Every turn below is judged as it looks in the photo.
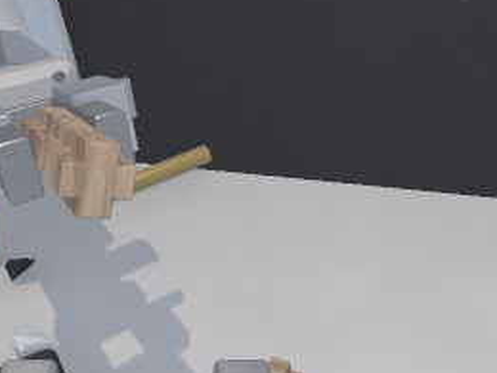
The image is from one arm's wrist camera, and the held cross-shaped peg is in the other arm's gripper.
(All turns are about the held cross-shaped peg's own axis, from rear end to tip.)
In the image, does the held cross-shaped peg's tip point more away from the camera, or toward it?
Toward
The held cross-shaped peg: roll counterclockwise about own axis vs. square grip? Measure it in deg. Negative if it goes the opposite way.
-20.8
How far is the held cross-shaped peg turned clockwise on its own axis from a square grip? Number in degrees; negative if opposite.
+20.8
